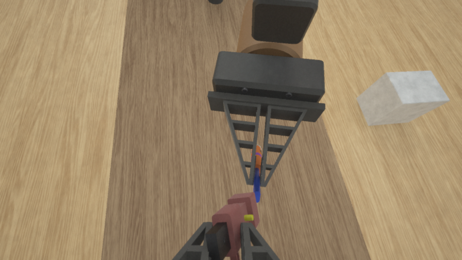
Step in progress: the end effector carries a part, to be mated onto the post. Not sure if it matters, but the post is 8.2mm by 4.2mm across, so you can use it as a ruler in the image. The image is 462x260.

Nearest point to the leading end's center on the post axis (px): [257, 209]
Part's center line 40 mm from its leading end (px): [219, 240]
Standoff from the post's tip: 13 mm
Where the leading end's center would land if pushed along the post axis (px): [247, 195]
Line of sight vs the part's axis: 24°
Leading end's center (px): [246, 207]
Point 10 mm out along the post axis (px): [256, 206]
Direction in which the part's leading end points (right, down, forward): [0.32, 0.03, 0.95]

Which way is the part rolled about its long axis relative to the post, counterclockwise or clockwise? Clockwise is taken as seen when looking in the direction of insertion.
Counterclockwise

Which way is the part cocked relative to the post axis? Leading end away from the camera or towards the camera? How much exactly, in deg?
Away, 14°

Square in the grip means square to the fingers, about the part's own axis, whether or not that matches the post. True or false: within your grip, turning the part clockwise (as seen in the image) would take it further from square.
False

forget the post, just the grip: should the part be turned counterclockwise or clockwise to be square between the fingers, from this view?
clockwise

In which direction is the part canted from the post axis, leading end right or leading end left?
Right

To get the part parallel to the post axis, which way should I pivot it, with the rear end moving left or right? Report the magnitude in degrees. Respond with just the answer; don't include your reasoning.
Right, 13°
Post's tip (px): [256, 197]
